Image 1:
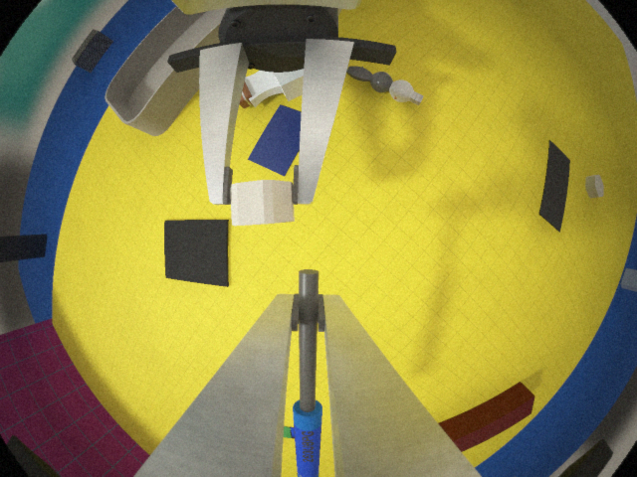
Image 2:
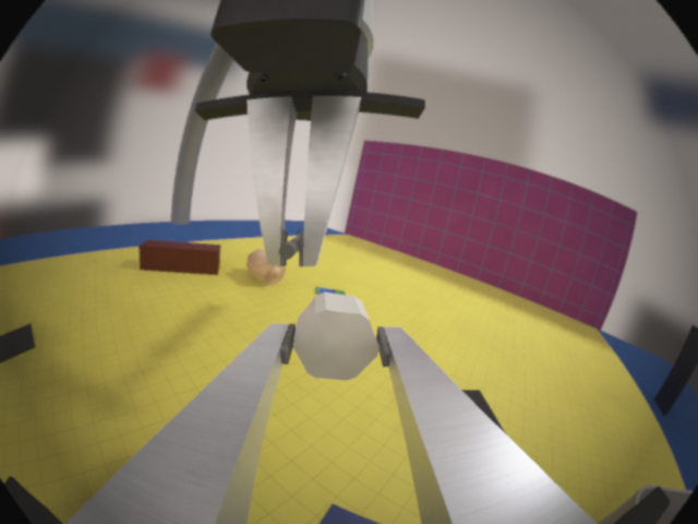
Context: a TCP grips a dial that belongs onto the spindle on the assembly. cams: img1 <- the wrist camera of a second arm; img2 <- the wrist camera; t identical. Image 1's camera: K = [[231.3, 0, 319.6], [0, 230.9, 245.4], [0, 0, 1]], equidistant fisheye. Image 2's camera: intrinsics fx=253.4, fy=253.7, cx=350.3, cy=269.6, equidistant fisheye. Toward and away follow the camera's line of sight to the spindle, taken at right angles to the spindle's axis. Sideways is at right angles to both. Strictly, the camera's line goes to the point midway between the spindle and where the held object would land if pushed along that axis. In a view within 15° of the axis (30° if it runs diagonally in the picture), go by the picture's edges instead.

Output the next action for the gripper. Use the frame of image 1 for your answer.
Tilt the dial's rear end 4.1° to the right, pivoting on its leading end. Shift the dial 16.1 mm to the right and 25.3 mm nearer to the camera. Then guide it straight on.
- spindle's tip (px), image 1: (308, 271)
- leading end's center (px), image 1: (262, 223)
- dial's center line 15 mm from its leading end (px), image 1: (260, 186)
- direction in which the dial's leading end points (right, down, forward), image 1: [0.04, 0.99, 0.14]
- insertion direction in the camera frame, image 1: [-0.03, 0.99, 0.13]
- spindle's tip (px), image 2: (286, 251)
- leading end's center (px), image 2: (334, 325)
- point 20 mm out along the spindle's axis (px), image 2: (273, 262)
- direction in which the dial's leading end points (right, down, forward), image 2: [-0.11, -0.24, 0.96]
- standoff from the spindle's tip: 13.4 mm
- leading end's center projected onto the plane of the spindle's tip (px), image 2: (334, 310)
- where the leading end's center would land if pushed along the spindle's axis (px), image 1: (262, 256)

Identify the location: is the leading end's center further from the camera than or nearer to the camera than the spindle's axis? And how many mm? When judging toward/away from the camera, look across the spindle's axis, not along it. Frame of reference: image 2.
further, 15.2 mm

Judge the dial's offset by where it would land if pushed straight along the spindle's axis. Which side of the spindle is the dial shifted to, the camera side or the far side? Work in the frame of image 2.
The far side, 15.2 mm.
